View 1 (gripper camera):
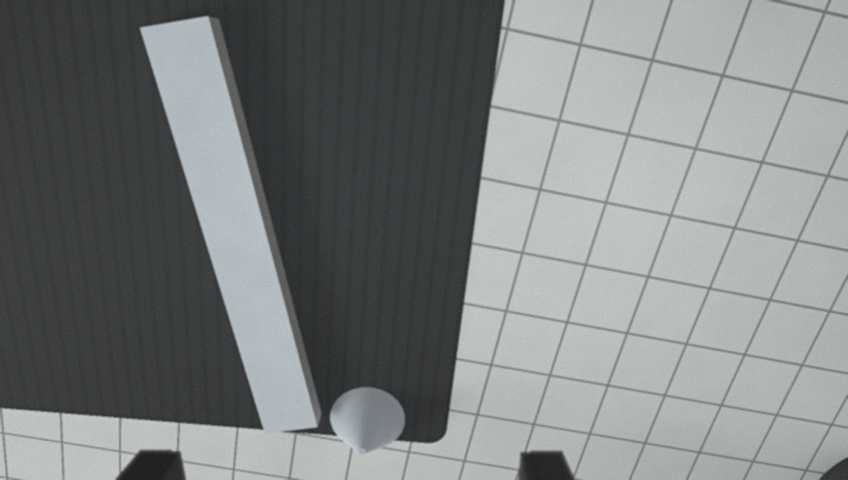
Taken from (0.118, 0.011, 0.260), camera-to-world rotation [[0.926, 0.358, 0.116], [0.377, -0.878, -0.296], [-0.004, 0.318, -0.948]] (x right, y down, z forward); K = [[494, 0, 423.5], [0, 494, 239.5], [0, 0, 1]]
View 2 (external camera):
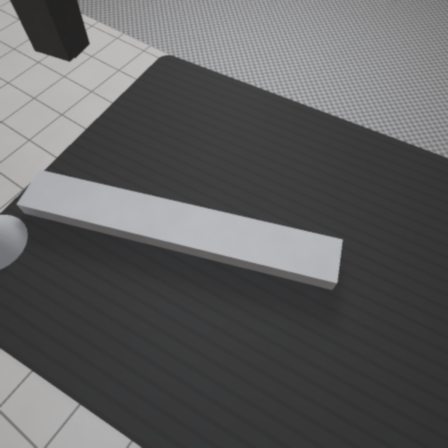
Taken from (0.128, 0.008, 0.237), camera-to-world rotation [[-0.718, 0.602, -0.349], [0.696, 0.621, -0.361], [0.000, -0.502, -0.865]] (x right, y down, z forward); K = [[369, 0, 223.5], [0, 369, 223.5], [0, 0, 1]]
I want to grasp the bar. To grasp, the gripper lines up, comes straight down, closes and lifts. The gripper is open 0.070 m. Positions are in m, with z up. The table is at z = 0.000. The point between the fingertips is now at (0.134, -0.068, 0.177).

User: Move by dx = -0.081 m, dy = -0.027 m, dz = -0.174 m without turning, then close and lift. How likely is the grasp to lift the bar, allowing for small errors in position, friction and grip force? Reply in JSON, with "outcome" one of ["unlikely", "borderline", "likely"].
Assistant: {"outcome": "likely"}
